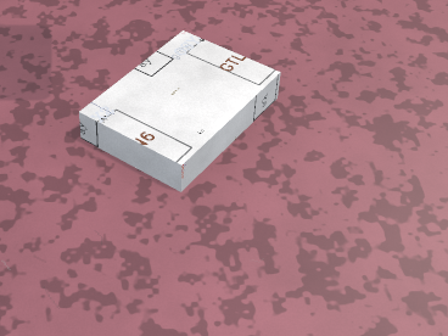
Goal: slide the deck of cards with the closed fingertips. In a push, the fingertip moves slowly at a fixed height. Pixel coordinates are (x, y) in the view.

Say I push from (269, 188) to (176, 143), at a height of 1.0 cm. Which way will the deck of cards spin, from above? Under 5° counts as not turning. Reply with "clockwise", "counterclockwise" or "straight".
clockwise
